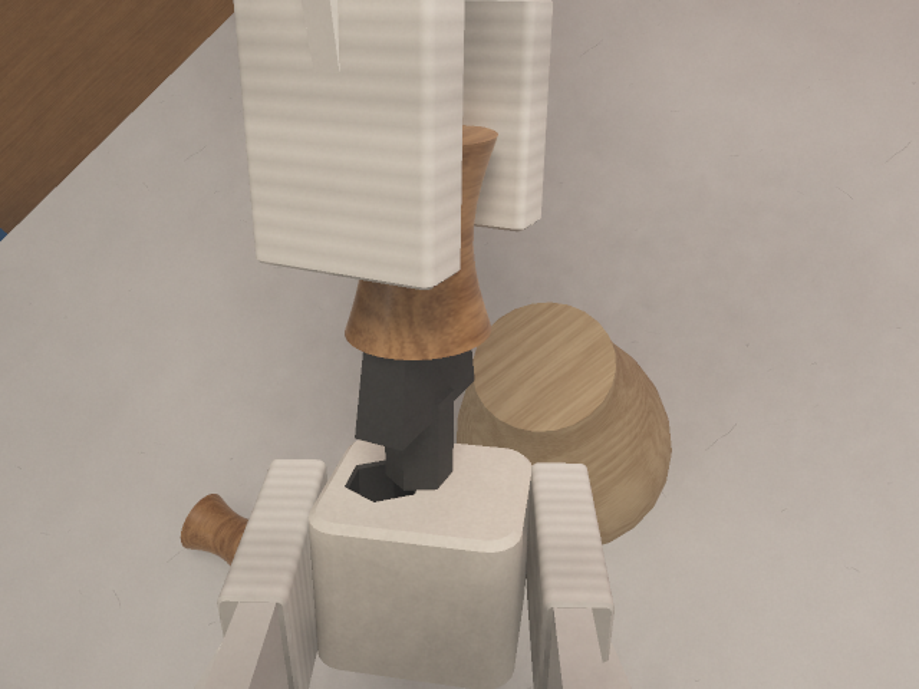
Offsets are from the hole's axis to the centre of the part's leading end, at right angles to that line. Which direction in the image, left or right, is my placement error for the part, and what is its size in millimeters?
Right, 5.9 mm
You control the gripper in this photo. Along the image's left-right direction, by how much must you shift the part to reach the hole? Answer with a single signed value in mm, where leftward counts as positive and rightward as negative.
+5.9 mm
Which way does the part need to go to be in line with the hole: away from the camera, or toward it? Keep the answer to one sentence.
It needs to go toward the camera.
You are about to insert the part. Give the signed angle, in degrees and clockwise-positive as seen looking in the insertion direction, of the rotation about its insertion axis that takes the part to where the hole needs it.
-15°
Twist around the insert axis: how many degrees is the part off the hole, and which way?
15°, clockwise
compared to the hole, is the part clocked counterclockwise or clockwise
clockwise
